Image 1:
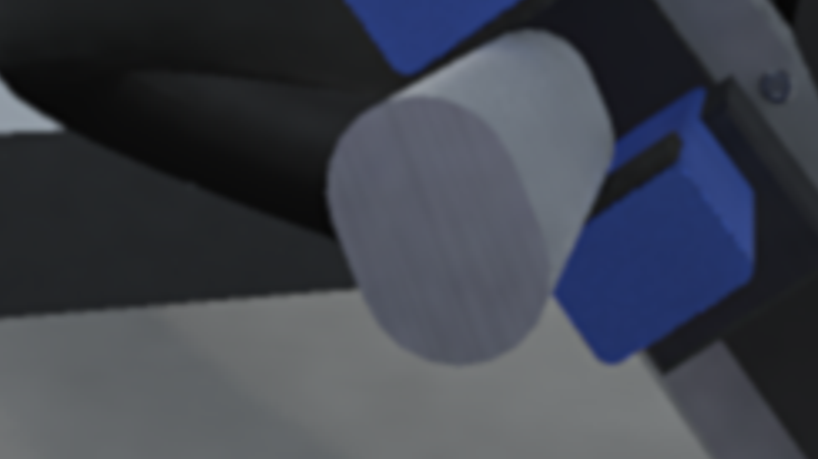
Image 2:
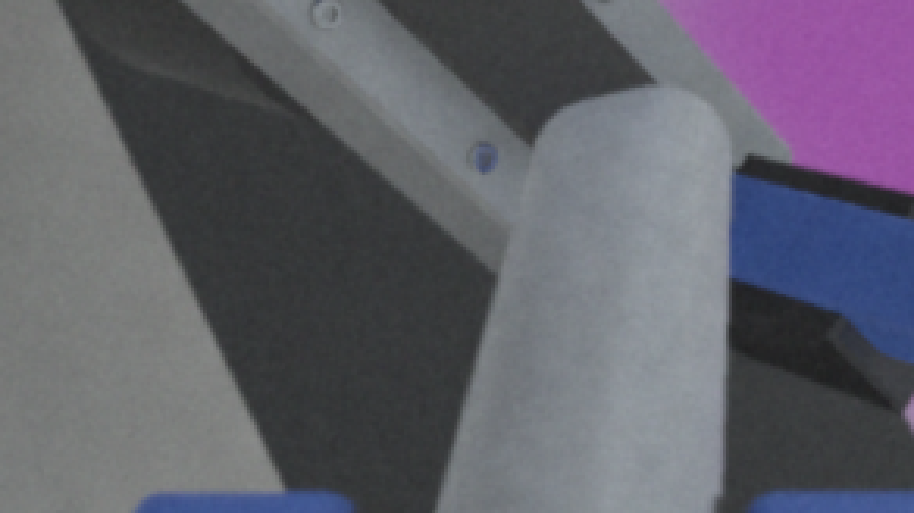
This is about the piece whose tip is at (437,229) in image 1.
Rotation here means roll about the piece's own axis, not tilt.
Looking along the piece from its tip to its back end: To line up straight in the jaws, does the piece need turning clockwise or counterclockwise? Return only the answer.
Counterclockwise
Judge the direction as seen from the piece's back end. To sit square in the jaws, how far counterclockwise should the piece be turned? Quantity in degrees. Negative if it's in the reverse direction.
-14
